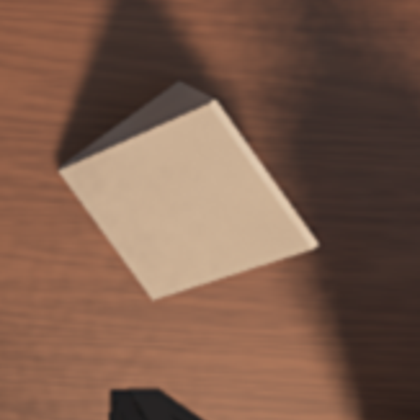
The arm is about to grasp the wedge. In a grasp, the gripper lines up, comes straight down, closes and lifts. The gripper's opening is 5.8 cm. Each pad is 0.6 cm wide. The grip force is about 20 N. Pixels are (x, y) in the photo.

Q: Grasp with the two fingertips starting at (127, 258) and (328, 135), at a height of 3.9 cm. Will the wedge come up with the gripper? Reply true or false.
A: false
